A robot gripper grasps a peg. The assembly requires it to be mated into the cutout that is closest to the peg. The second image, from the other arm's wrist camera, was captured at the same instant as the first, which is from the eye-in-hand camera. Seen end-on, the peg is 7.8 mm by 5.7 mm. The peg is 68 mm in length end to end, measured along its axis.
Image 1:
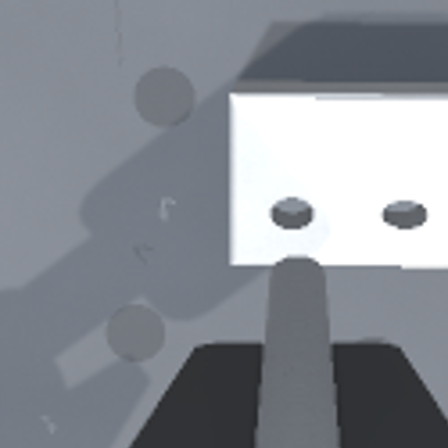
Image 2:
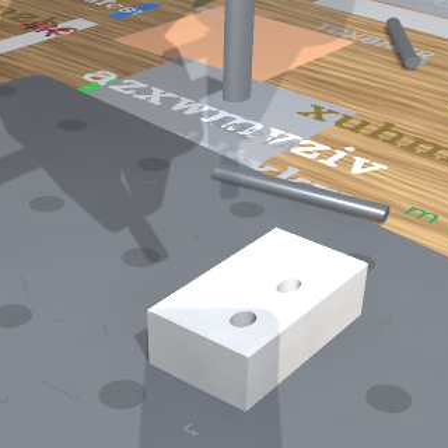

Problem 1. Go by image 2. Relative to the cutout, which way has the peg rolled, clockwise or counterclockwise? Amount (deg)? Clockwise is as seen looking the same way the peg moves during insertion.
Counterclockwise, 2 degrees
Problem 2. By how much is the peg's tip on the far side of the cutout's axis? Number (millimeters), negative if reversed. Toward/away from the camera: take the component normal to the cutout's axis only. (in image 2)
4
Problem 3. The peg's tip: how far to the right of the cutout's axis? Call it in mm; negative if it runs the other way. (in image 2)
-4
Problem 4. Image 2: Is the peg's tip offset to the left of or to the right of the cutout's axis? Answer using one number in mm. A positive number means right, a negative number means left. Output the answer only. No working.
-4
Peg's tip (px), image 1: [297, 275]
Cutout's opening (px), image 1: [292, 213]
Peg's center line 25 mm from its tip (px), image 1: [297, 337]
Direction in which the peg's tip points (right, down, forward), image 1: [0.00, -0.14, 0.99]
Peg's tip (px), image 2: [236, 96]
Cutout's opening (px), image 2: [243, 319]
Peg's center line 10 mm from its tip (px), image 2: [238, 52]
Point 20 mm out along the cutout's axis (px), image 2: [246, 252]
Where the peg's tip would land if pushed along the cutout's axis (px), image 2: [229, 310]
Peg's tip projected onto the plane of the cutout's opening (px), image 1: [297, 186]
